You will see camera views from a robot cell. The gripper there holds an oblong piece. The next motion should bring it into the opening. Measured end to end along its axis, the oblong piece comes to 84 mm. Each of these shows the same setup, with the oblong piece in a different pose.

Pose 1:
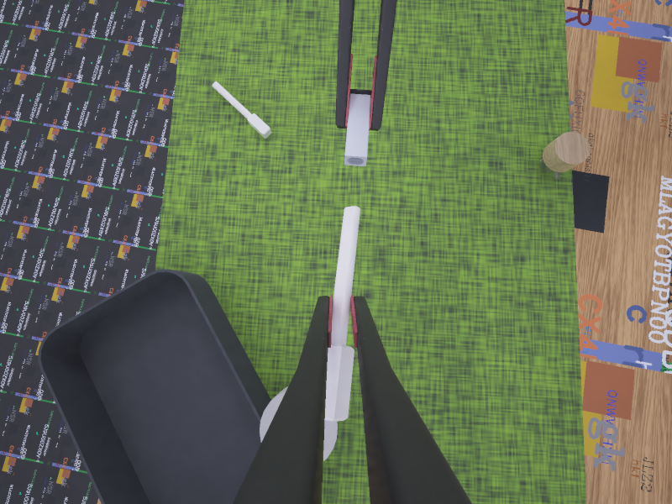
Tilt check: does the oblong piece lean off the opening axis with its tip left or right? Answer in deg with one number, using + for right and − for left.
+2
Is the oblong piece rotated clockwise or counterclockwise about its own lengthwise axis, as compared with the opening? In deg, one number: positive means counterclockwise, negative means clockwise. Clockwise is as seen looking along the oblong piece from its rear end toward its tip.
+29
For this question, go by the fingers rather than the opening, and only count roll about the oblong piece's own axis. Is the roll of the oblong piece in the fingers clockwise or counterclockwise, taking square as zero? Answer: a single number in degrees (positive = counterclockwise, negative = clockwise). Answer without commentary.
+29
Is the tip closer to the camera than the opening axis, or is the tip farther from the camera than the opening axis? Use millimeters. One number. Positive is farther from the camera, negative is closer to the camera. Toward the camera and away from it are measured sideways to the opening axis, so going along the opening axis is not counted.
-2.2
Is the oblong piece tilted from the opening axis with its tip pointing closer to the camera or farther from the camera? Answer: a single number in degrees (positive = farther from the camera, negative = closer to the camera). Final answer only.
+2
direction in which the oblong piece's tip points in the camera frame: [0.12, -0.93, 0.34]
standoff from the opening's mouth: 25.6 mm

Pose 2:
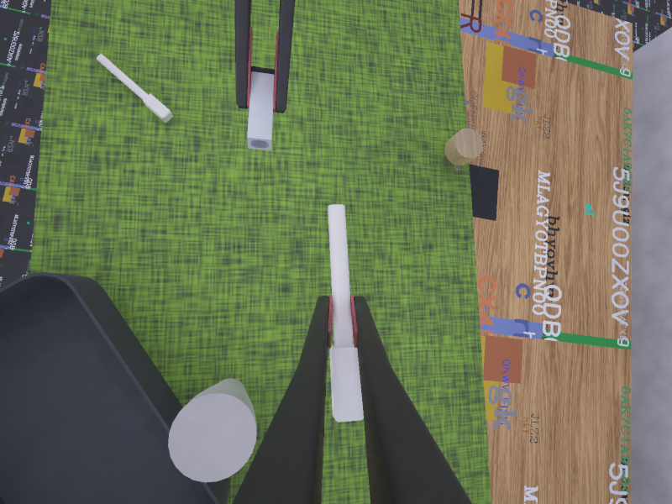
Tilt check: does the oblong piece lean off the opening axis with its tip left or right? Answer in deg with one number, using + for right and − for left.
-2
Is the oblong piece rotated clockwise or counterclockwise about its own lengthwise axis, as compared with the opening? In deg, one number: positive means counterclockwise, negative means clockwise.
+6
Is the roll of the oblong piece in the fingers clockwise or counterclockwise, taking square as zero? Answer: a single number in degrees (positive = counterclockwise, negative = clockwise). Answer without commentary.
-6
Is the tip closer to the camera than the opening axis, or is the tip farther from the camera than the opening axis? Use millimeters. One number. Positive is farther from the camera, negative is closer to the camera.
+3.6
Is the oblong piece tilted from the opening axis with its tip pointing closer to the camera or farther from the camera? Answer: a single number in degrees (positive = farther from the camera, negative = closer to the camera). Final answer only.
0
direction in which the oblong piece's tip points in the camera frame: [-0.05, -0.95, 0.29]
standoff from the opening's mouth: 26.9 mm

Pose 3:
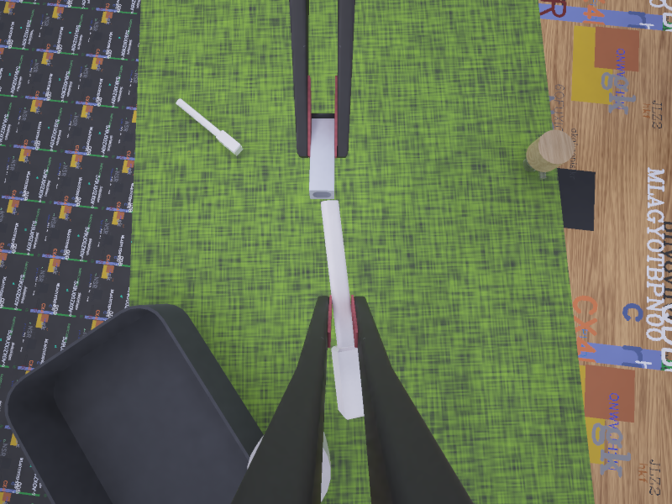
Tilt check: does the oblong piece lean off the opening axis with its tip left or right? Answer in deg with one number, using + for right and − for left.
-8
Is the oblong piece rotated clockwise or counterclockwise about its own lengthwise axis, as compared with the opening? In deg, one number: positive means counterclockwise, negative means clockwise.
-14
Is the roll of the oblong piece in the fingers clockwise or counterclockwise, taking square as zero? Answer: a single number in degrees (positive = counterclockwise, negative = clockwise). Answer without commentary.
-15
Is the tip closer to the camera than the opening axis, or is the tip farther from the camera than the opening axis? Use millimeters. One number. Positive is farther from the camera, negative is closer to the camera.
-1.7
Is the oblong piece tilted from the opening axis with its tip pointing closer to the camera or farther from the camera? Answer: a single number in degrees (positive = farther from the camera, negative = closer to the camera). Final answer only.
-12
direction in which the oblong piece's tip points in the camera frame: [-0.12, -0.99, 0.10]
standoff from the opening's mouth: 4.0 mm

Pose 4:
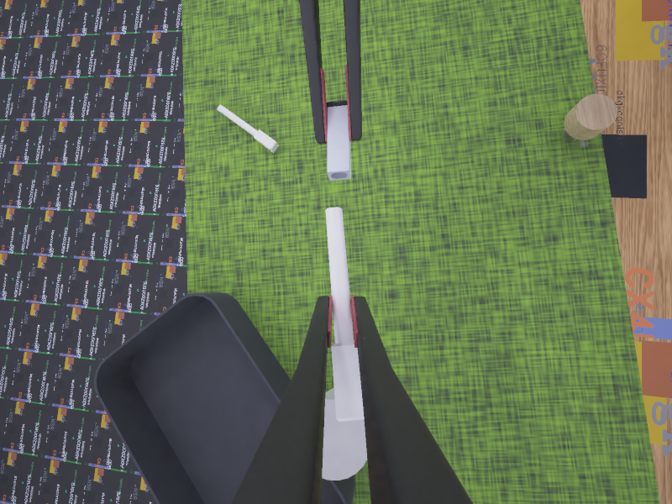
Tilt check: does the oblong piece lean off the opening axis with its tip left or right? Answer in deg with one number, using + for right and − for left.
-4
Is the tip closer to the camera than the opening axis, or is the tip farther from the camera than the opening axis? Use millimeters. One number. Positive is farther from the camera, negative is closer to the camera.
-1.0
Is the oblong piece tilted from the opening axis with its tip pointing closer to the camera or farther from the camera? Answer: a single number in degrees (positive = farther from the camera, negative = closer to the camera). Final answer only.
+5
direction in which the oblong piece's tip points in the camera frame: [-0.07, -0.93, 0.37]
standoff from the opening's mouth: 17.5 mm

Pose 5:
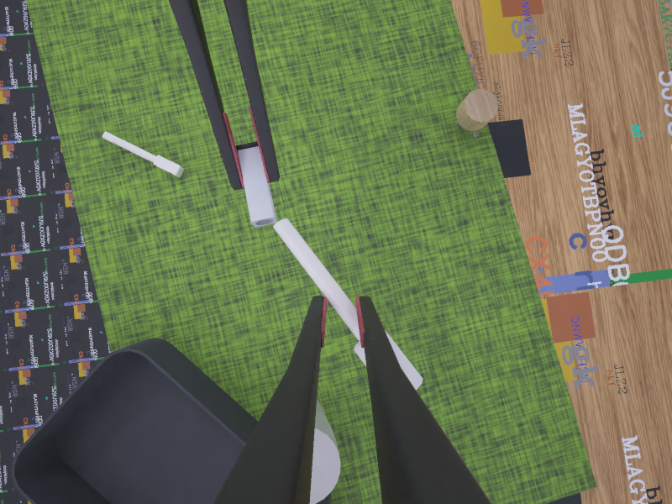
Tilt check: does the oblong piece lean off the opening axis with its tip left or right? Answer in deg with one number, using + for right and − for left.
-24
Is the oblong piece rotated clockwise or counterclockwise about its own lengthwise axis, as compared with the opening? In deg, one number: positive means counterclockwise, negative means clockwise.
-30
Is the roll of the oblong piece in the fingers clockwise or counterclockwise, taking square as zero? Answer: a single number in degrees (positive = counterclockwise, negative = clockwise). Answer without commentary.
-31
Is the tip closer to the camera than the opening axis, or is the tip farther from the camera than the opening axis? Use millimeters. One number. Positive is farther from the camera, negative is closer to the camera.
-8.0
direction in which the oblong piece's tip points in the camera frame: [-0.61, -0.78, 0.17]
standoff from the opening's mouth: 4.6 mm

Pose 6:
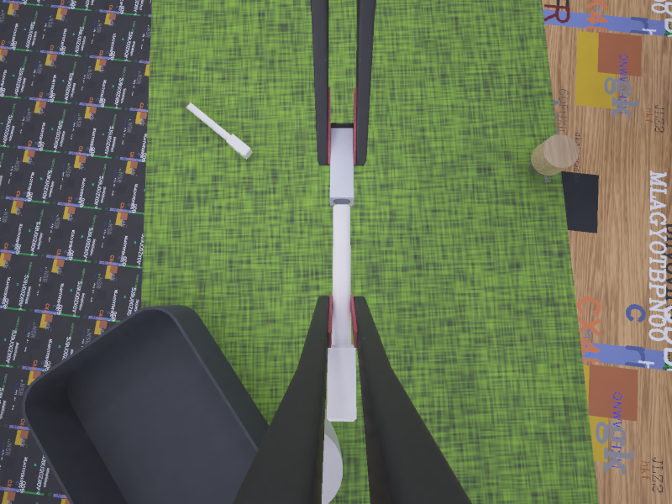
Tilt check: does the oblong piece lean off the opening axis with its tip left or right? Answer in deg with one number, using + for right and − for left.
0
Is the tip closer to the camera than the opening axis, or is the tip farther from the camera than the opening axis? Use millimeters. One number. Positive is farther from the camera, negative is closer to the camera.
0.0
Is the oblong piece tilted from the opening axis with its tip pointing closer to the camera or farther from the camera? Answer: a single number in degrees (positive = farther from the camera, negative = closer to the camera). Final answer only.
0
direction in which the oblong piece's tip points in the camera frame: [0.01, -0.95, 0.30]
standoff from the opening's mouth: 2.6 mm

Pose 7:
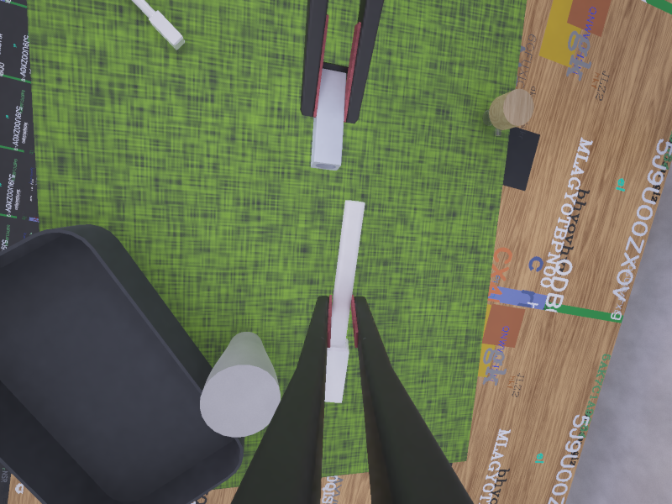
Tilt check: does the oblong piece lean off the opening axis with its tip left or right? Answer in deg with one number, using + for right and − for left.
+4
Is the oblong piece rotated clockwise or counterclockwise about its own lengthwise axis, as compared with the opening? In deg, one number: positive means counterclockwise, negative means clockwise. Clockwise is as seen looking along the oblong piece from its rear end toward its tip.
+11
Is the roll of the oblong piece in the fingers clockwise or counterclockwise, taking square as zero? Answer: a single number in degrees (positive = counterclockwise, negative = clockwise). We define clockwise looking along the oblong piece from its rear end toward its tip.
-1
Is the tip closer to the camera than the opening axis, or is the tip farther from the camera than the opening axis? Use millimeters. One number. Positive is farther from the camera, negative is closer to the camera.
-3.1
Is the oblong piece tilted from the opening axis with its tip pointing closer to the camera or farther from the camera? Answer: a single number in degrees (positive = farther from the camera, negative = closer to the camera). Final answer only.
-18
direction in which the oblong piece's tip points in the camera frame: [0.12, -0.96, -0.27]
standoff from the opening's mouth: 13.4 mm
